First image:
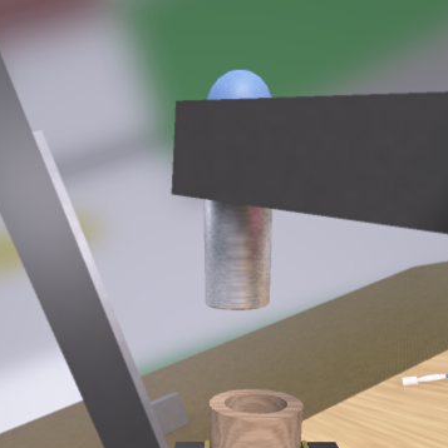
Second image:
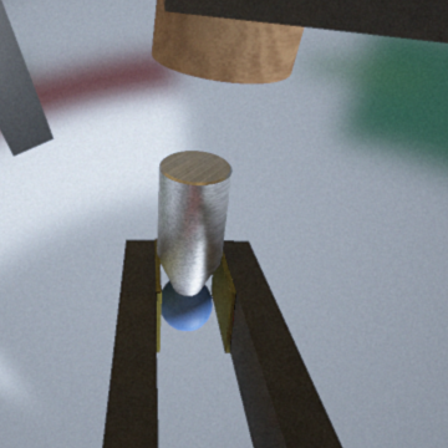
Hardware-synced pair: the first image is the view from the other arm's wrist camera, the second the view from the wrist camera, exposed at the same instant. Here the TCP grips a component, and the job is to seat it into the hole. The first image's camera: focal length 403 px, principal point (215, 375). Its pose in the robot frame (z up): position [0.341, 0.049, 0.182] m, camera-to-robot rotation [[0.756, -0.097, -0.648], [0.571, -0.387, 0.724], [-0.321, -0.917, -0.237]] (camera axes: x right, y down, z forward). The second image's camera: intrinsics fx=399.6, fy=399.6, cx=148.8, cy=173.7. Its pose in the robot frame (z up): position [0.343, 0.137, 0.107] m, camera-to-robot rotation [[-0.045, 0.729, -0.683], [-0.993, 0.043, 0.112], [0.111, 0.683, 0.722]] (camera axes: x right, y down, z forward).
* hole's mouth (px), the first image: (255, 402)
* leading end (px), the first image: (237, 304)
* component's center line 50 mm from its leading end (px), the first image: (239, 78)
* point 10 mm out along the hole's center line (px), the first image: (256, 367)
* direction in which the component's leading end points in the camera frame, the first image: [0.01, 0.94, 0.35]
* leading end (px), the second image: (195, 165)
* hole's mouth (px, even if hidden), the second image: (220, 60)
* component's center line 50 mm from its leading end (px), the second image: (184, 318)
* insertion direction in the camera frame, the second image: [0.09, -0.85, -0.52]
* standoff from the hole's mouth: 26.1 mm
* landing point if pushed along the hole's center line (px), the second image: (215, 50)
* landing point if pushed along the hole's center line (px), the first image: (236, 398)
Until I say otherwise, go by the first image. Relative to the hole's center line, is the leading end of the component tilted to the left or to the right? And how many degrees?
0°
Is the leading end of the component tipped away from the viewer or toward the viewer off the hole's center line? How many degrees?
away, 6°
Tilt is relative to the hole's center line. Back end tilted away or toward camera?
toward
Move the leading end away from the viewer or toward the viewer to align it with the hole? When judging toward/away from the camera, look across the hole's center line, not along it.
toward
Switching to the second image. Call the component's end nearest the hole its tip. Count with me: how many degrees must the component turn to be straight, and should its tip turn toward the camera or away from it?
2 degrees, toward the camera.
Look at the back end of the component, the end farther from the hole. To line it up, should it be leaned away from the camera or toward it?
Away
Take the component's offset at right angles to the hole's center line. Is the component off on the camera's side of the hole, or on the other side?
the other side
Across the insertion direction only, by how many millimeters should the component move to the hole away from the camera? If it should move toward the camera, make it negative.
-6.5 mm
